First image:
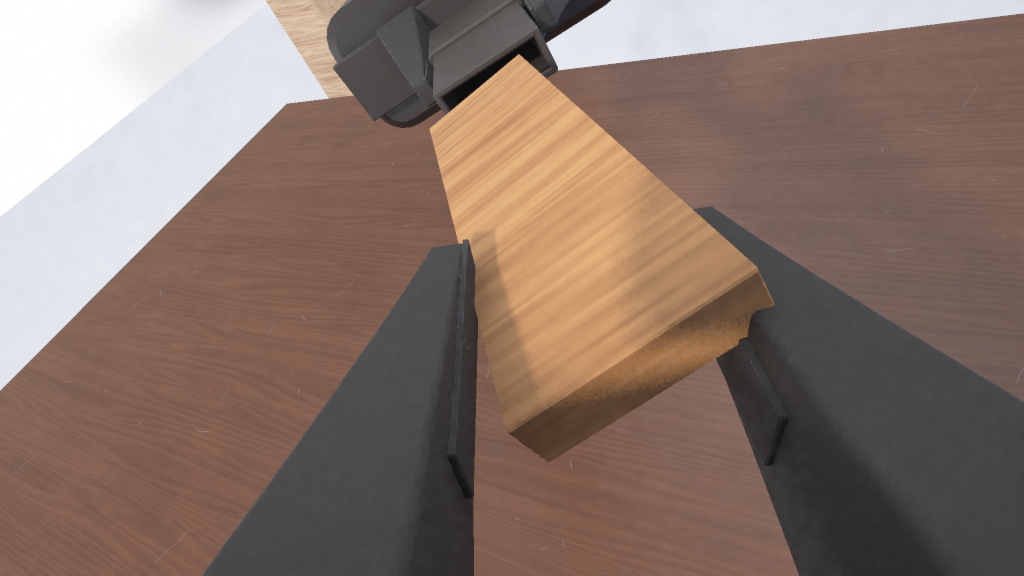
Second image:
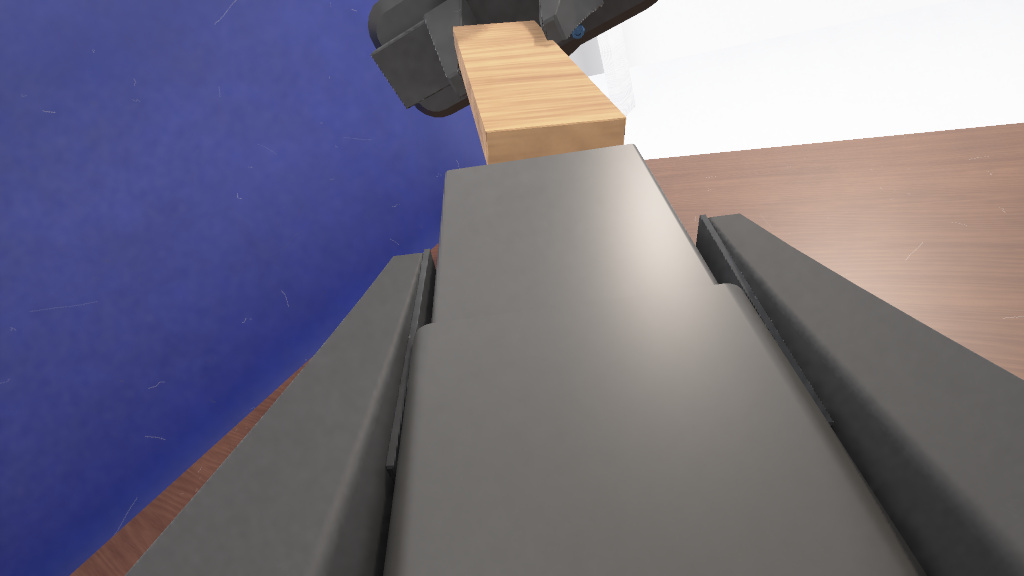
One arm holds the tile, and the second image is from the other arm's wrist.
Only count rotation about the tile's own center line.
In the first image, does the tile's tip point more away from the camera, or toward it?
away
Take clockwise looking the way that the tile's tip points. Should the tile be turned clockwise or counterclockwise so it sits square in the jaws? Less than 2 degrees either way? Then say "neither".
clockwise
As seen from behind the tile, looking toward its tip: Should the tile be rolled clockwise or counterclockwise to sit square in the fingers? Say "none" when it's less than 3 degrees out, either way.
clockwise
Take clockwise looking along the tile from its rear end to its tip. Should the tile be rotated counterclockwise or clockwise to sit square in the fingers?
clockwise
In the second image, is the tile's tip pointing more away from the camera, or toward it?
toward
